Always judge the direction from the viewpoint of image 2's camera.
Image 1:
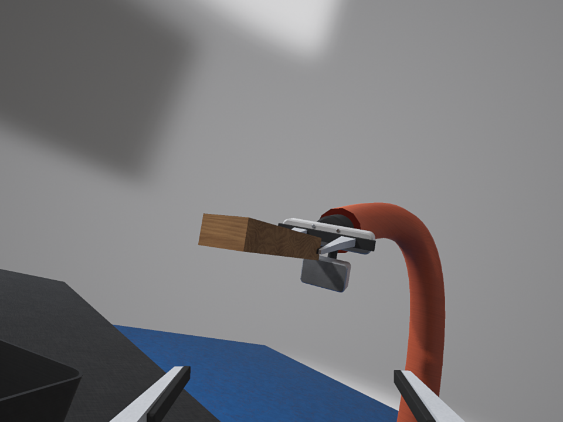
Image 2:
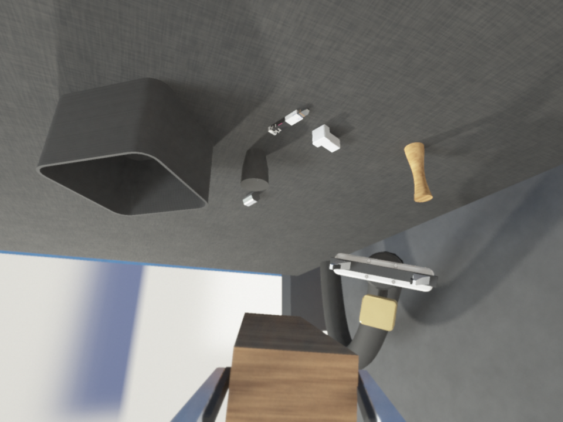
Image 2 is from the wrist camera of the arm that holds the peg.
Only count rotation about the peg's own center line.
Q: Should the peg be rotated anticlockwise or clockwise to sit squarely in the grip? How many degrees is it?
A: 4.1° anticlockwise
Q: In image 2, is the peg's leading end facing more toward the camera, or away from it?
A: away
